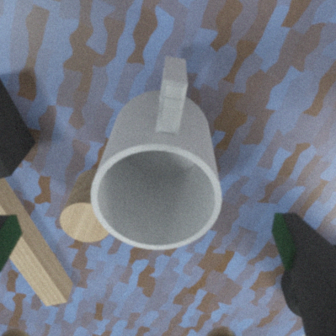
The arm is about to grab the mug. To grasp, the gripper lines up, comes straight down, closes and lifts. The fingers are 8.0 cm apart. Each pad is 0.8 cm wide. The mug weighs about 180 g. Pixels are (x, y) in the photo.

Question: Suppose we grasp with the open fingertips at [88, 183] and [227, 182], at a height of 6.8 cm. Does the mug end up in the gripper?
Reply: Yes.
